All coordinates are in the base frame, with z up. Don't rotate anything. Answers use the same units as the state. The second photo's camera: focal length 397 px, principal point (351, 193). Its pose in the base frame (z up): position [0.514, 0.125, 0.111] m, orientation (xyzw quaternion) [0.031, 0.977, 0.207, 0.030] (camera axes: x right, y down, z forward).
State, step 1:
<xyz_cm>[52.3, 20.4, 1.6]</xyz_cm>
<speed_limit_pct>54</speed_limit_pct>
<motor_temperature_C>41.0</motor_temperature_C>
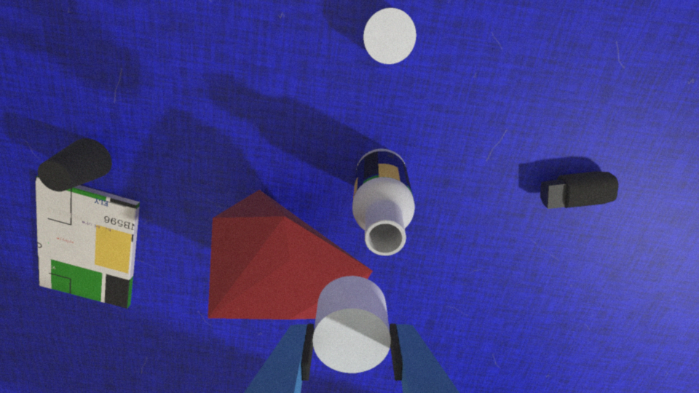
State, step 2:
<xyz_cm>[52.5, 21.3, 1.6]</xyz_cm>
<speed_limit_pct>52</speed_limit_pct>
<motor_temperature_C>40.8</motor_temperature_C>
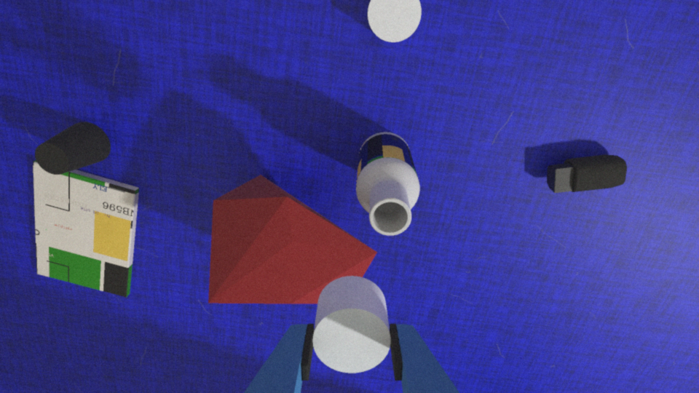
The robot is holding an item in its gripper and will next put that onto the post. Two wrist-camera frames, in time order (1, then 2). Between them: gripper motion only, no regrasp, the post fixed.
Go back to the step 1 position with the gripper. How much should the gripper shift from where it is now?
[-0.2, -0.9, 0.0]

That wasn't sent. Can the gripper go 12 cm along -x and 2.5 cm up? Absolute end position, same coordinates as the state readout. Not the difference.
[40.5, 21.3, 4.1]
